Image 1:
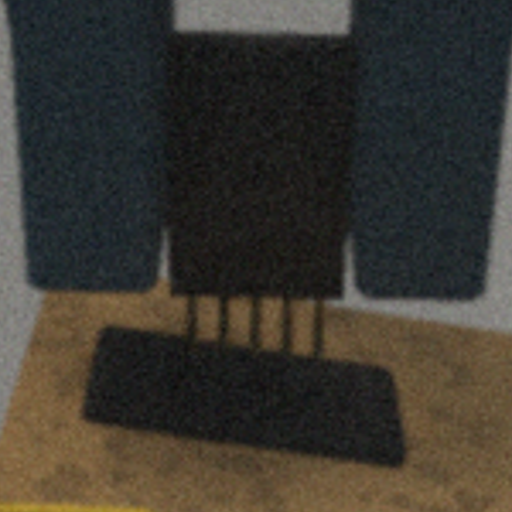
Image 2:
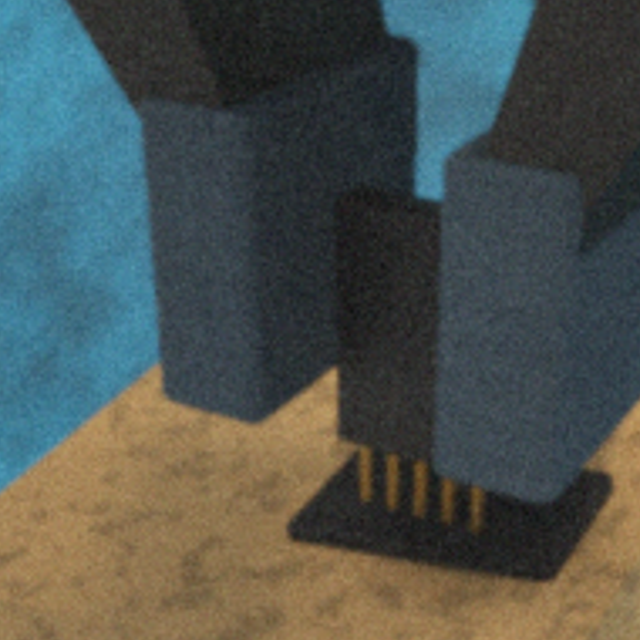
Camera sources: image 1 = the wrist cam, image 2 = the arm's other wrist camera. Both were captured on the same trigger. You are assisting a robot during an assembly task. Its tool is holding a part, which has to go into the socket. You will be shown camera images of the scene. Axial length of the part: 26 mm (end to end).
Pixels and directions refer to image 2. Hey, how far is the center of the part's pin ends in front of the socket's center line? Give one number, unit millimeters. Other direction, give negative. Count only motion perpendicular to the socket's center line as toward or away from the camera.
+3.2

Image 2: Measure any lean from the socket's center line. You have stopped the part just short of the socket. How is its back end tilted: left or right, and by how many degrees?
Right, 10°

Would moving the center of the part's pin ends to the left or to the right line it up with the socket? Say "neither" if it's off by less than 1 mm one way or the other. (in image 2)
right

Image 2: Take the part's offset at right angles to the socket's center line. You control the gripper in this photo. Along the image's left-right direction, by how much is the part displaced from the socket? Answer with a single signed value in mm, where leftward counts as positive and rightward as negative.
+2.5 mm

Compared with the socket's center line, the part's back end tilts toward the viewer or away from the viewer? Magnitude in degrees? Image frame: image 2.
0°
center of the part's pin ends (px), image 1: (254, 351)
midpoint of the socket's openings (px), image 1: (247, 383)
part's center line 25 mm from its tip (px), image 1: (261, 57)
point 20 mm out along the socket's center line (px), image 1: (293, 144)
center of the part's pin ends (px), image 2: (420, 513)
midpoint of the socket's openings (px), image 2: (448, 497)
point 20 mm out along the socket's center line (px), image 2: (410, 281)
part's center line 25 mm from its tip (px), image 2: (427, 223)
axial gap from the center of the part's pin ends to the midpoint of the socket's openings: 1.0 mm
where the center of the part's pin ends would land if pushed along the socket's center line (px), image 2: (422, 523)
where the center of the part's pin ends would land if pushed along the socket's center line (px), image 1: (252, 361)
